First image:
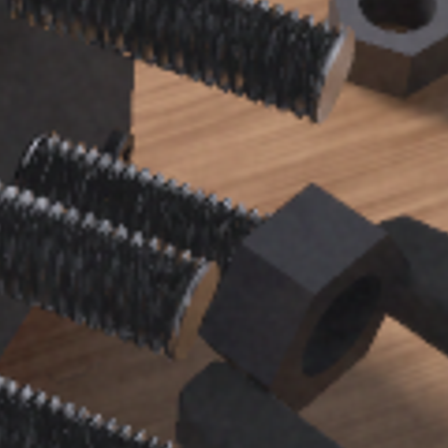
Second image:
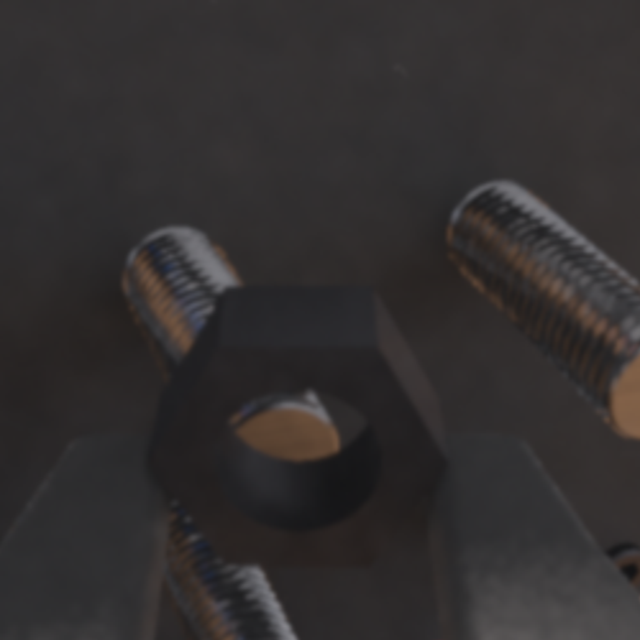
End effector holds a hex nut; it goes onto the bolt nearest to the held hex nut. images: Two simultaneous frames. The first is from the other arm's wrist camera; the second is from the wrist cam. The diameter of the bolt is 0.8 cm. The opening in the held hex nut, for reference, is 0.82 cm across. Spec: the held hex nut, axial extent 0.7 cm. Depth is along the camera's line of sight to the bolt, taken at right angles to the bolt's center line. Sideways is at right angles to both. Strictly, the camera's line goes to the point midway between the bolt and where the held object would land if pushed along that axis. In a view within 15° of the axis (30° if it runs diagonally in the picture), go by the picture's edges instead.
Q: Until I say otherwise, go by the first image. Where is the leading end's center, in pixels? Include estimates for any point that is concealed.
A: [266, 272]
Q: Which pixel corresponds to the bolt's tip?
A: [197, 312]
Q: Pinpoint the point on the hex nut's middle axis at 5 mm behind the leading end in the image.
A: [321, 311]
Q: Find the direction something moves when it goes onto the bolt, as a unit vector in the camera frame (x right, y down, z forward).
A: [-0.89, -0.38, 0.26]
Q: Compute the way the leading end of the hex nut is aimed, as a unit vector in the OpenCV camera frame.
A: [-0.70, -0.59, 0.41]
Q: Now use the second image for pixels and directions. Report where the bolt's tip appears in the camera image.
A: [278, 461]
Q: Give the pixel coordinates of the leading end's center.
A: [298, 394]
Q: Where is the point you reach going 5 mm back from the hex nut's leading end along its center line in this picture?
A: [298, 444]
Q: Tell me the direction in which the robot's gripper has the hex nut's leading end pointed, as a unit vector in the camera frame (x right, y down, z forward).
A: [0.01, -0.60, 0.80]
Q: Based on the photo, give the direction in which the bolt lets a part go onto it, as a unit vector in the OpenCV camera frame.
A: [-0.30, -0.58, 0.76]
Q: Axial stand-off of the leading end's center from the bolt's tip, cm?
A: 0.49 cm
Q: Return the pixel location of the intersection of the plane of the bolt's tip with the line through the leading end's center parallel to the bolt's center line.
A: [271, 352]
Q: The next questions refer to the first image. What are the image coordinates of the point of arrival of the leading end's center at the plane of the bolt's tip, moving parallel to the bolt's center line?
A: [202, 248]
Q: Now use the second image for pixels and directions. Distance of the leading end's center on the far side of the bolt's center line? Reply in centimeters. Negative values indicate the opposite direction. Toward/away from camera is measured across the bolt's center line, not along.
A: -0.68
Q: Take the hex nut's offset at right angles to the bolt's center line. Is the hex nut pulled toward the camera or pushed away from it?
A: pulled
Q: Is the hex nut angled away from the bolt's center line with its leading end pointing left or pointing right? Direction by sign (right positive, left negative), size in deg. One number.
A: +15.7
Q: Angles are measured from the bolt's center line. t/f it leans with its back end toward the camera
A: true
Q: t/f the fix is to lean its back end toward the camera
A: false
